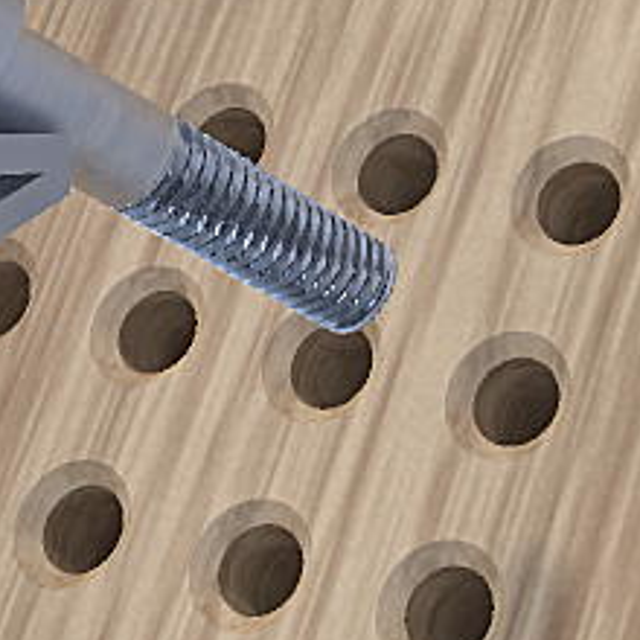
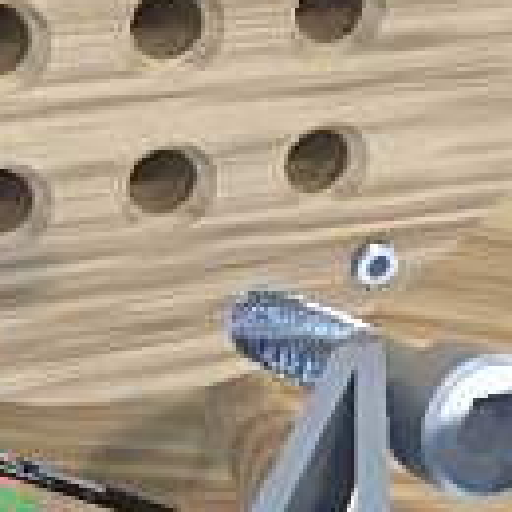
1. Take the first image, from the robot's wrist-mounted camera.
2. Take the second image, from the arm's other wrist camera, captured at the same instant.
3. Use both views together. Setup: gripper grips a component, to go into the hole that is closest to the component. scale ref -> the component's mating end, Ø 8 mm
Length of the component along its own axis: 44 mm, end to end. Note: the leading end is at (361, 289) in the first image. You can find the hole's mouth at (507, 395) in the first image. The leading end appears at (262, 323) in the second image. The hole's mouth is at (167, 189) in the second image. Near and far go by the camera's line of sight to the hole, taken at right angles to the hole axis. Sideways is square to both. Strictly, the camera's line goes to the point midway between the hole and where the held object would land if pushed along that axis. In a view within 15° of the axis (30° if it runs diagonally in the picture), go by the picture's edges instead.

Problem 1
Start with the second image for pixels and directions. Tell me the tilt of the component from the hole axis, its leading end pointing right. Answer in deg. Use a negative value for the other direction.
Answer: -13

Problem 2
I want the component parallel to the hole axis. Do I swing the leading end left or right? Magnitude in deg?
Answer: Right, 13°

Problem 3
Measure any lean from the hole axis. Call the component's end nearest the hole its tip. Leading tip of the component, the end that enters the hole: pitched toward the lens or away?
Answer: Away

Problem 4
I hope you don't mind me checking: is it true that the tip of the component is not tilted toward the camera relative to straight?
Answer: Yes
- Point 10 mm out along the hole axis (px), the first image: (460, 361)
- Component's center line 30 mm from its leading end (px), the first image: (48, 106)
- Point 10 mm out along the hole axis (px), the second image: (198, 233)
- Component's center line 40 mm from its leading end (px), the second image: (465, 418)
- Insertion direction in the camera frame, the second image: [-0.42, -0.57, 0.70]
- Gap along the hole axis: 28.2 mm
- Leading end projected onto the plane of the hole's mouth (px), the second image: (168, 189)
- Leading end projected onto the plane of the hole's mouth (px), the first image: (507, 394)

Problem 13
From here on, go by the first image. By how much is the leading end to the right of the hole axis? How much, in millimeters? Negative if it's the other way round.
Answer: 0.0
